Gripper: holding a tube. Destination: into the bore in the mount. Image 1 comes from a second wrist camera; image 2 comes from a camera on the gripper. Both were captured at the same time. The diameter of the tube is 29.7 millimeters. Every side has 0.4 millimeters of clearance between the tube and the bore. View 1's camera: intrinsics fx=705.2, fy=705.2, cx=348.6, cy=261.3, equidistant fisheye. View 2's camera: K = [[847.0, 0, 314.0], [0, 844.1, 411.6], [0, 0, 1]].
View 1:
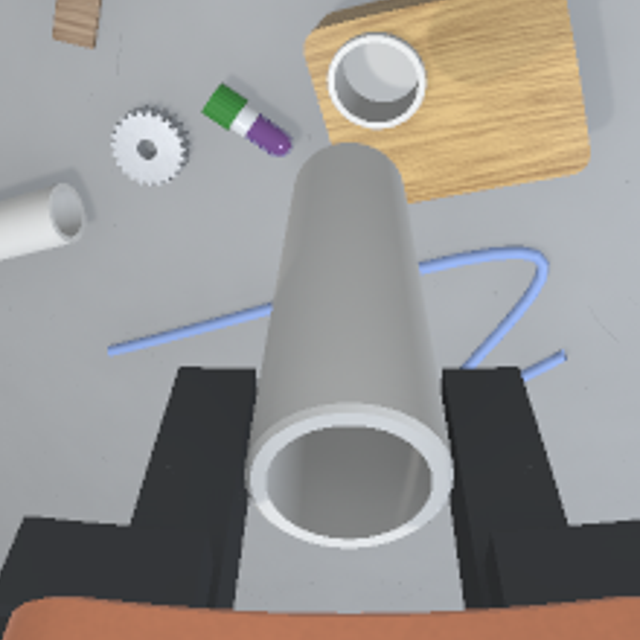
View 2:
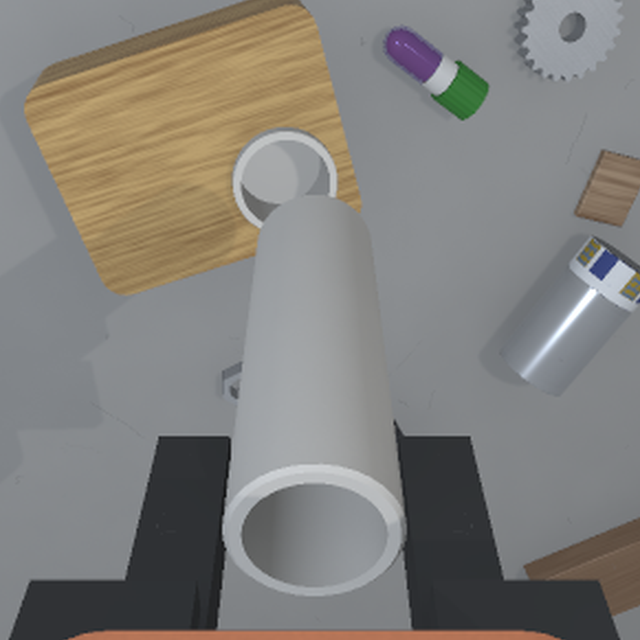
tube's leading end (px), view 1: (349, 195)
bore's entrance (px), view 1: (375, 83)
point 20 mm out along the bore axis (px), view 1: (370, 100)
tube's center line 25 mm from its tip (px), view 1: (349, 236)
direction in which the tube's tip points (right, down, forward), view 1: [0.00, -0.47, 0.88]
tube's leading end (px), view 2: (314, 249)
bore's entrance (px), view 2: (286, 185)
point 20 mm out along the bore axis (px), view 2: (292, 205)
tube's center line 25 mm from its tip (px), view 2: (314, 296)
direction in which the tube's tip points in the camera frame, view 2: [0.00, -0.60, 0.80]
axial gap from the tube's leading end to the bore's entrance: 75.4 mm
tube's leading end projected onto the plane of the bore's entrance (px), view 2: (284, 160)
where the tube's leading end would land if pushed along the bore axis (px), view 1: (376, 105)
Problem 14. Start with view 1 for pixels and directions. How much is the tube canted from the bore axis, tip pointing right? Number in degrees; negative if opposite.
-6
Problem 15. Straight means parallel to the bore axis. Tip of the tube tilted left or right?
Left
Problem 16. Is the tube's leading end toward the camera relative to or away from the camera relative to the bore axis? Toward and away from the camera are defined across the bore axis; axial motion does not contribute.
away
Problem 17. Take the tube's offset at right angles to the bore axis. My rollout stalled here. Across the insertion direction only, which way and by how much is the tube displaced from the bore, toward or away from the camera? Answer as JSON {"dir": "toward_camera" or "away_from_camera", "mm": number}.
{"dir": "away_from_camera", "mm": 8.0}
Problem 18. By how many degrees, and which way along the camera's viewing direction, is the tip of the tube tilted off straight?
5° away from the camera
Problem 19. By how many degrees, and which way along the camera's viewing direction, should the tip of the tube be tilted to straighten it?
5° toward the camera
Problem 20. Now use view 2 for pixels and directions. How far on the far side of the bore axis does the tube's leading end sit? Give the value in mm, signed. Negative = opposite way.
-8.2
